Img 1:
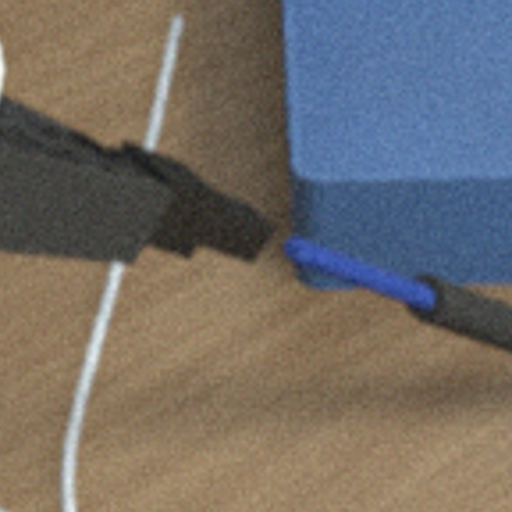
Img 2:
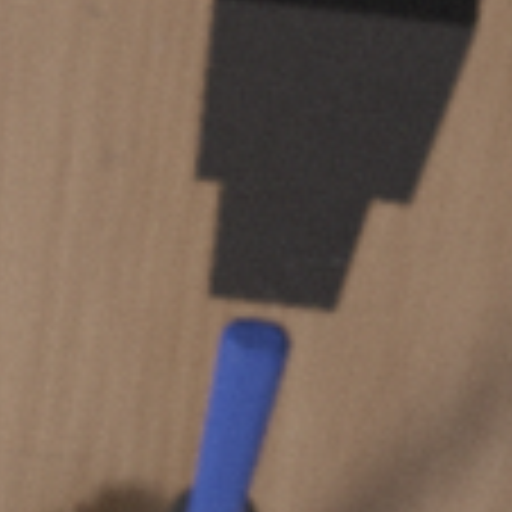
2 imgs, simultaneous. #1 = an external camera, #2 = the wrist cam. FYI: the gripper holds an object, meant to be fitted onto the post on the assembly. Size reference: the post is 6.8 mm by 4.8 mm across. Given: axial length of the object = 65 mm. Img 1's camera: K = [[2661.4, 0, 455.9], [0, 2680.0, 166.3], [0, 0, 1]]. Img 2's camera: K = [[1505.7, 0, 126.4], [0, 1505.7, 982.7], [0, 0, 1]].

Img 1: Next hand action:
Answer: It's lined up and straight, so guide it straight on.

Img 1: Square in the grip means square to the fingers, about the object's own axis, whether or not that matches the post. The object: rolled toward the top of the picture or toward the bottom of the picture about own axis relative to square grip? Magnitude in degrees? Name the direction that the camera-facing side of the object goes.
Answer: Down, 6°

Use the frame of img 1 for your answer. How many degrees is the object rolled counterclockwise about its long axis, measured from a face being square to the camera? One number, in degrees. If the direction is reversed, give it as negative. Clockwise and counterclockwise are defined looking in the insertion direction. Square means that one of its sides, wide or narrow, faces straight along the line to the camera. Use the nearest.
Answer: -17
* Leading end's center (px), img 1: (249, 232)
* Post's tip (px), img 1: (292, 249)
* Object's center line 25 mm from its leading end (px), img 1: (175, 206)
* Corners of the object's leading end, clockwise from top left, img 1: (244, 200), (278, 229), (253, 265), (220, 236)
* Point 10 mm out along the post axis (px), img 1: (265, 239)
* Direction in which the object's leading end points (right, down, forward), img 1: [0.50, 0.22, 0.83]
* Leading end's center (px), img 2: (277, 254)
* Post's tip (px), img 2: (257, 337)
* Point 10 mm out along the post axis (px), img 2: (269, 286)
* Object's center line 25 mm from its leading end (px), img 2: (320, 64)
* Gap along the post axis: 16 mm
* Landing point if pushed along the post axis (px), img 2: (257, 338)
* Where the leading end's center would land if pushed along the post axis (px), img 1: (292, 248)
